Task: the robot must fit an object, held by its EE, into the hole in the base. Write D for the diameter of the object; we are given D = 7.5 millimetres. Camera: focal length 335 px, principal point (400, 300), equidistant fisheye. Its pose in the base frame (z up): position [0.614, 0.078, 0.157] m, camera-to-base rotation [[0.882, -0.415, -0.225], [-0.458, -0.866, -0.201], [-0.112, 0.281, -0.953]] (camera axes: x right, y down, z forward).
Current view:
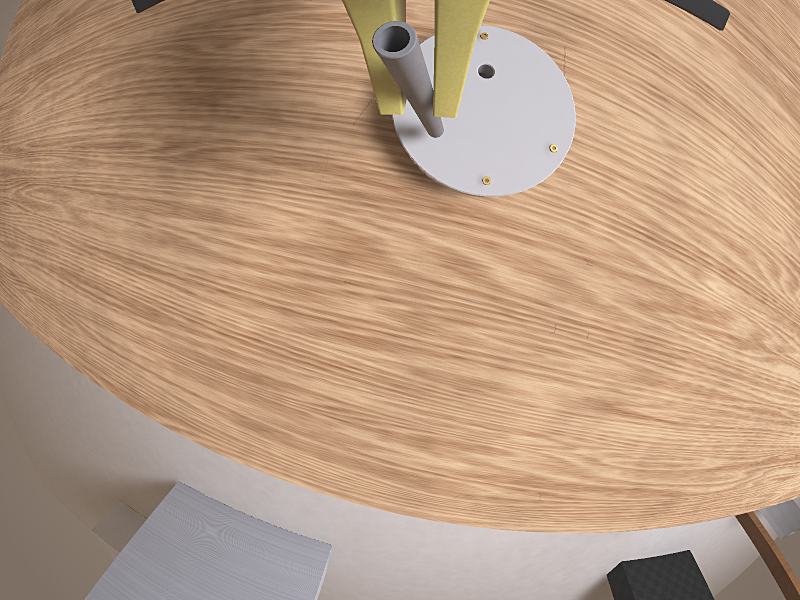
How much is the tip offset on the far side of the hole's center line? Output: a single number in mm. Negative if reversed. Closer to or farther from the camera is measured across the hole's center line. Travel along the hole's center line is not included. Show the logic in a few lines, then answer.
Tip at (435, 129), hole at (486, 71)
Gap along the axis ≈ 9.4 mm
Pushed straight in, it lands at (435, 134)
Its miss has a component of 73.0 px toward the camera
Scale that way ≈ 1.88 px/mm
Offset = 73.0 / 1.88 = 38.8 mm
So: -38.8

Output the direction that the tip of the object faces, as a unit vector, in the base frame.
[0.08, 0.02, -1.00]

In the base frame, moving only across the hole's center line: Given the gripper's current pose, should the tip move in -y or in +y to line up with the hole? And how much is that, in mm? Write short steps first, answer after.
Move right ≈ 16.9 mm, along [0.77, -0.64, 0.00]
Move away from the camera ≈ 38.9 mm, along [0.64, 0.77, 0.00]
y: 16.9 × -0.64 + 38.9 × 0.77 = 19.1 mm
So: 19.1 mm +y

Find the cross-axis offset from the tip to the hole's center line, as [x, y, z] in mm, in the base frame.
[37.9, 19.1, 0.0]

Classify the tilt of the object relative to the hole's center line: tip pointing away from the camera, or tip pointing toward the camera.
away
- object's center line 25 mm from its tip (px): (431, 119)
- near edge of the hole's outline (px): (484, 77)
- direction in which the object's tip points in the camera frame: [0.17, -0.33, 0.93]
